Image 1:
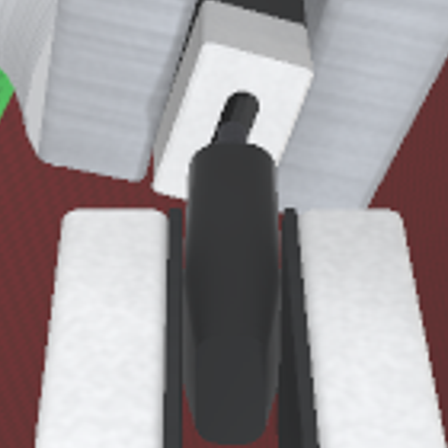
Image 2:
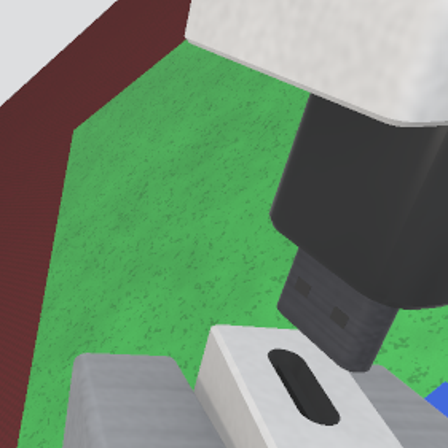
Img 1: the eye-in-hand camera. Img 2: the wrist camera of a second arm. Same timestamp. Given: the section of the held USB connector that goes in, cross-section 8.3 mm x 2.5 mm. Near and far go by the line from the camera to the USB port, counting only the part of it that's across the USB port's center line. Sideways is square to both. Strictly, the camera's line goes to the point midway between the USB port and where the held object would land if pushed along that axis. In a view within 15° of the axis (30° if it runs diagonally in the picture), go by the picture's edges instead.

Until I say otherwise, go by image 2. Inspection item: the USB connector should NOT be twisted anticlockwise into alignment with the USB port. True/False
True
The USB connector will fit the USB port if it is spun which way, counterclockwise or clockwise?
clockwise
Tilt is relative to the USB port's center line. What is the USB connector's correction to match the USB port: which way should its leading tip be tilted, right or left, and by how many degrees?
Right, 2 degrees
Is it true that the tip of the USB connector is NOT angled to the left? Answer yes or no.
no
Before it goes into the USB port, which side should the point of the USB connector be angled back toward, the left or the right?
It should be angled back toward the right.
